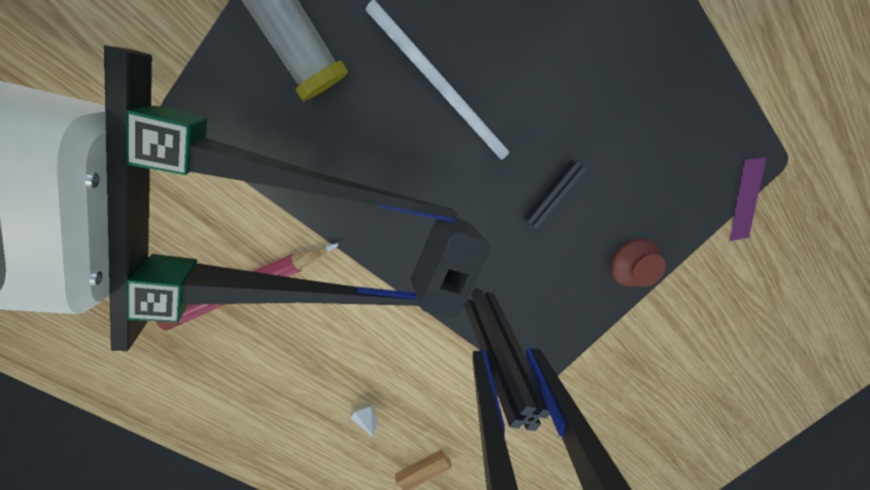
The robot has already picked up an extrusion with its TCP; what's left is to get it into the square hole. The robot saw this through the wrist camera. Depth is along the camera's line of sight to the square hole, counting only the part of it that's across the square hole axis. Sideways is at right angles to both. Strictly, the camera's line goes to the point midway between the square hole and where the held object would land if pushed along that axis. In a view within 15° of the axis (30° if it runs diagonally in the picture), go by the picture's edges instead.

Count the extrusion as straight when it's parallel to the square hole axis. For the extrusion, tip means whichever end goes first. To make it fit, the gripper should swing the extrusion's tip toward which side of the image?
Left

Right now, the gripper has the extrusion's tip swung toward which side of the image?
Right

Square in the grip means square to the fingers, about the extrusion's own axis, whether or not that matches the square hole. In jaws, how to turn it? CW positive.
-27°

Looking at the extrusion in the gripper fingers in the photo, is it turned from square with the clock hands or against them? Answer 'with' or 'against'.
with

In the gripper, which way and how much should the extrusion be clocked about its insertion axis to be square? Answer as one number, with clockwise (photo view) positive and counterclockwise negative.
-27°

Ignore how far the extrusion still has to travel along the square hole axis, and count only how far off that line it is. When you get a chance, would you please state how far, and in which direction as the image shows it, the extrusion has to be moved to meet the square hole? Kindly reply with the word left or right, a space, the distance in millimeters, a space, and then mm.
left 5.2 mm

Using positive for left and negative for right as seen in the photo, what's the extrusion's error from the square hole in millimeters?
-5.2 mm

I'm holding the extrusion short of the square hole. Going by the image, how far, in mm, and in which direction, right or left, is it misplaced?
5.2 mm, right

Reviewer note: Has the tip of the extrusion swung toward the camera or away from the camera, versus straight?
The tip has swung 4° toward the camera.

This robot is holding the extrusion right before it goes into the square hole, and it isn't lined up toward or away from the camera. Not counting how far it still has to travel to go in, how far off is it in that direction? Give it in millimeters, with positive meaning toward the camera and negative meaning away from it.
-7.5 mm

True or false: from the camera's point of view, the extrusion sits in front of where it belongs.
False
